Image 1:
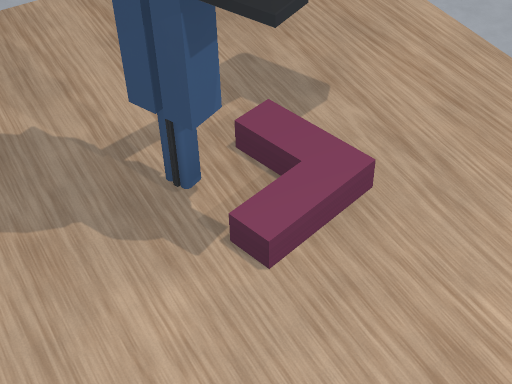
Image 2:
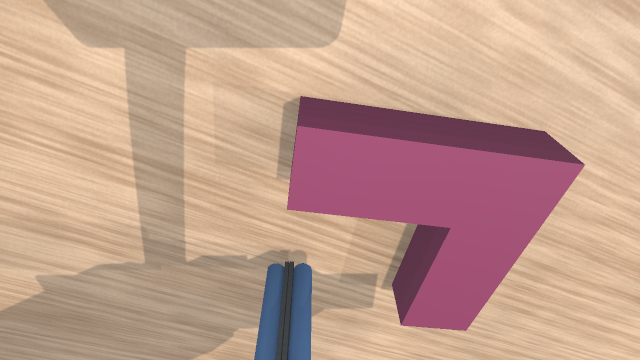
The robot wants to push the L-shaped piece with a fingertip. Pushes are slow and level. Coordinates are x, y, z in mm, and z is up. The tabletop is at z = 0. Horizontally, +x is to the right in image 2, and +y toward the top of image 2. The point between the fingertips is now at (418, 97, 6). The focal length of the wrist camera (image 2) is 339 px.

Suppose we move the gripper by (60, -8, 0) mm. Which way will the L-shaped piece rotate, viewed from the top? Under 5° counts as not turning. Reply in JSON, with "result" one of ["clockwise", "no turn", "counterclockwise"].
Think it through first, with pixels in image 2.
The push goes from (290, 272) to (446, 284).
In image 2, it goes mostly right.
The center of mass is at (434, 213). Projected to the push's height, it's at (431, 207).
The push's line passes below the center of mass.
Pushing right, below the center of mass, turns it counterclockwise.
Answer: {"result": "counterclockwise"}

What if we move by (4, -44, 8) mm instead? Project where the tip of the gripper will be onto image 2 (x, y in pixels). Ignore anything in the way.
(303, 354)

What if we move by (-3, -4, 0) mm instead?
(283, 278)
